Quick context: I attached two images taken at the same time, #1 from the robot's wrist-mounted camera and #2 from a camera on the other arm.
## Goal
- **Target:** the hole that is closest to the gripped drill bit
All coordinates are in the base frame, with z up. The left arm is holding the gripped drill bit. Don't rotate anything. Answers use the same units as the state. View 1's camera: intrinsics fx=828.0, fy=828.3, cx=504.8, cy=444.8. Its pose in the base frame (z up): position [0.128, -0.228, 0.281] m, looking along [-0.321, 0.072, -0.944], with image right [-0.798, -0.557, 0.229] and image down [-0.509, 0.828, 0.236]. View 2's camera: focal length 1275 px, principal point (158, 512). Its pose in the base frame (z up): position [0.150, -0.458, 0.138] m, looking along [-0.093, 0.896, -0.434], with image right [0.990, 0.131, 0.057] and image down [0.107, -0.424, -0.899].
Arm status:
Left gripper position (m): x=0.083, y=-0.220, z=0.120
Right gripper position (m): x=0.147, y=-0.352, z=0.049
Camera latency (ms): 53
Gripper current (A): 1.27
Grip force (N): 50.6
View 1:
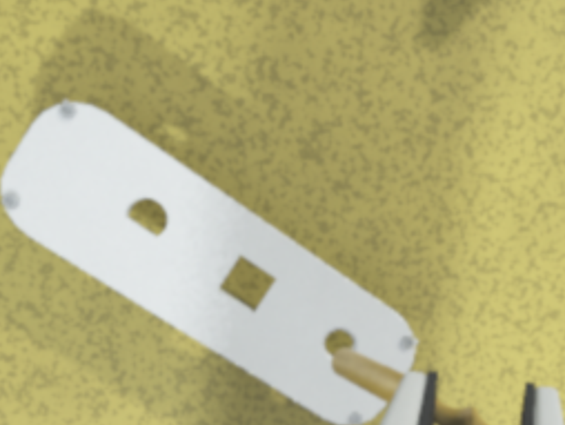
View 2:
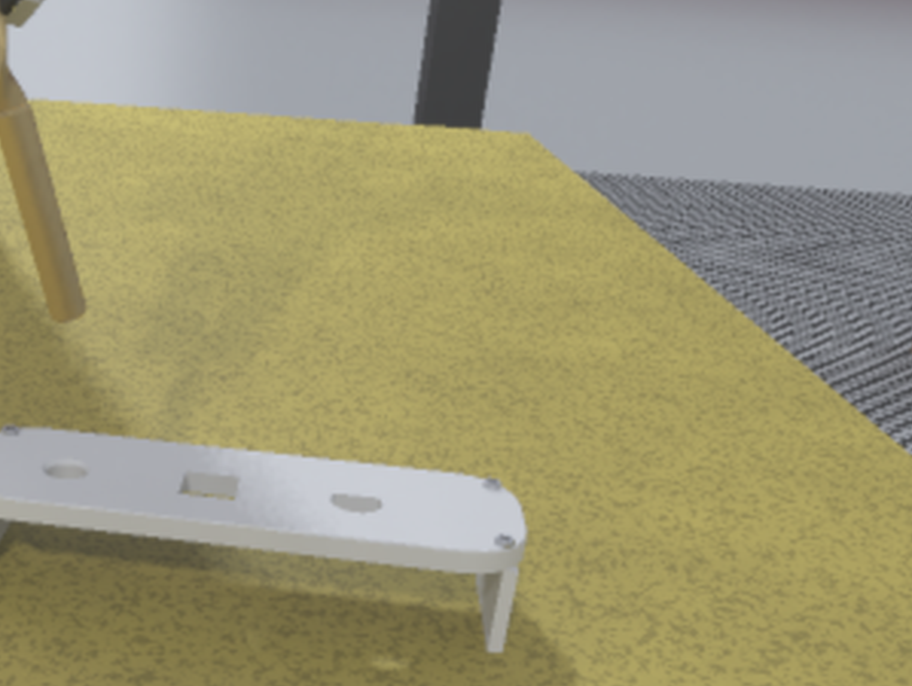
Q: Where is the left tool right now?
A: x=0.083, y=-0.220, z=0.120

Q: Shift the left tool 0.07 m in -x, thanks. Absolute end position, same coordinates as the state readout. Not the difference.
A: x=0.013, y=-0.220, z=0.120
